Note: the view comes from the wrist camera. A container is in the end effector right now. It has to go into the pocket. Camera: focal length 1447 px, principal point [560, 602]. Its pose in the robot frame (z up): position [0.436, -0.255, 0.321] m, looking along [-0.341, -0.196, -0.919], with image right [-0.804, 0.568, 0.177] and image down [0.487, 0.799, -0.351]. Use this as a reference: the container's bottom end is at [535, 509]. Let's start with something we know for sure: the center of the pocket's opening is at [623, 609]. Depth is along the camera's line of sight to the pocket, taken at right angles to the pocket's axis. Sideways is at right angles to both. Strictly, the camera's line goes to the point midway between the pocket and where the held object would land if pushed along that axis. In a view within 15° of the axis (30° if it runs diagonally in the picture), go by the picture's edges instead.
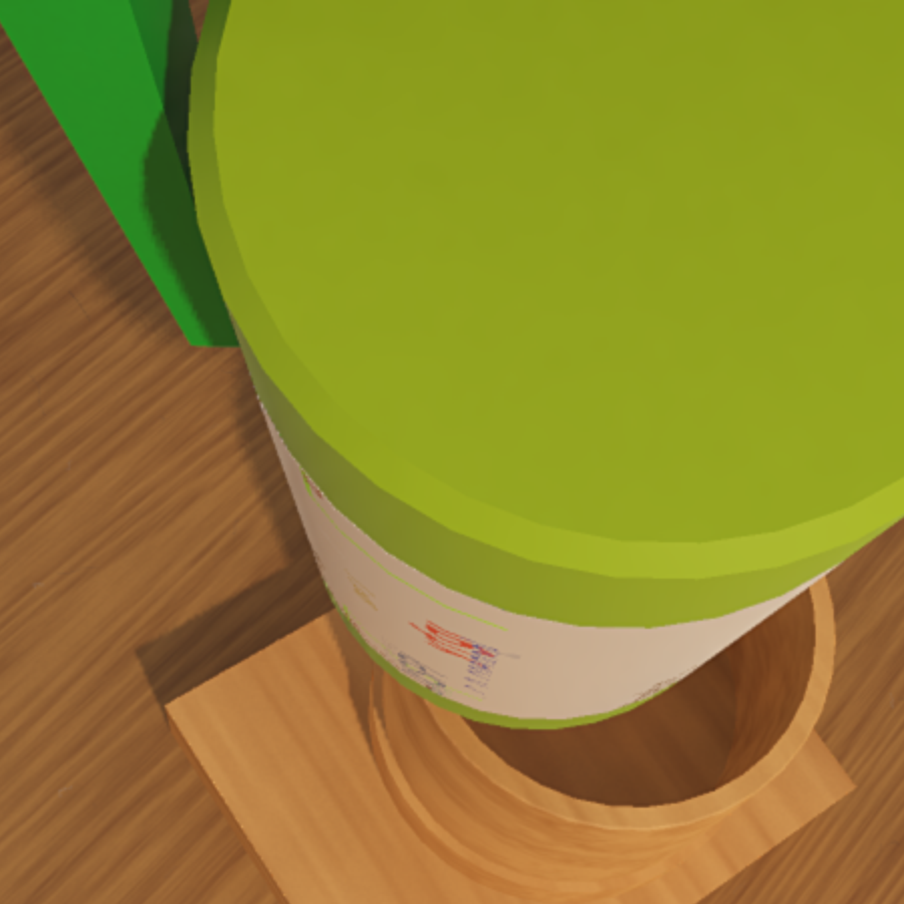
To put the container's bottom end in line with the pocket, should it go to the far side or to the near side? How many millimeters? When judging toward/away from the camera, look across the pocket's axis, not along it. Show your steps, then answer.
Lower end at [535, 509], pocket at [623, 609]
Gap along the axis ≈ 46.6 mm
Pushed straight in, it lands at [492, 619]
Its miss has a component of 68.4 px to the near side
Scale that way ≈ 5.25 px/mm
Offset = 68.4 / 5.25 = 13.0 mm
Final answer: Far side, 13.0 mm
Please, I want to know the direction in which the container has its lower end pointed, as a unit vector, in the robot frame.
[-0.17, -0.10, -0.98]
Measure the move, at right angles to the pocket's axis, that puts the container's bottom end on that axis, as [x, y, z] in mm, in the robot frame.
[-21.1, 10.8, 0.0]
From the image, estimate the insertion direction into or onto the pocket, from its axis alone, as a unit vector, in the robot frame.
[0.00, 0.00, -1.00]
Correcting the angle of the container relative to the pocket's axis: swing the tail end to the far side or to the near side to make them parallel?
Far side
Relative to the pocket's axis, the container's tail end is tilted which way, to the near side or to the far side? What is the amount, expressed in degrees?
Near side, 12 degrees
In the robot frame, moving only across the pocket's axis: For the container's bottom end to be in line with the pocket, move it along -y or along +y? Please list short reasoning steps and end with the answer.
Move right ≈ 19.8 mm, along [-0.49, 0.87, 0.00]
Move to the far side ≈ 13.0 mm, along [-0.87, -0.49, 0.00]
y: 19.8 × 0.87 + 13.0 × -0.49 = 10.9 mm
Final answer: +y
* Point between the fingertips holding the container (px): [613, 315]
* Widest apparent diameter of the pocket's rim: 401 px
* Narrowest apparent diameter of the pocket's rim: 364 px
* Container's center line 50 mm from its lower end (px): [569, 400]
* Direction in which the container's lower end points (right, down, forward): [-0.09, 0.18, 0.98]
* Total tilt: 12 degrees
